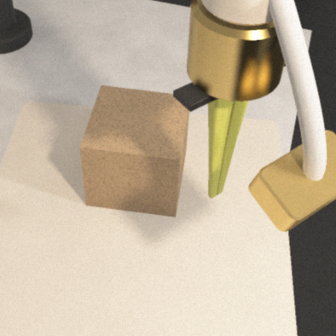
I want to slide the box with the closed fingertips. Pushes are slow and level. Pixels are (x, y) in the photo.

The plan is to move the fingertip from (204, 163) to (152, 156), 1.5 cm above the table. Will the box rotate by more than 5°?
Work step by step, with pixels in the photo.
In the photo, it goes mostly left.
The center of mass is at (138, 151). Projected to the push's height, it's at (138, 169).
The push's line passes above the center of mass.
Pushing left, above the center of mass, turns it counterclockwise.
Answer: Yes.
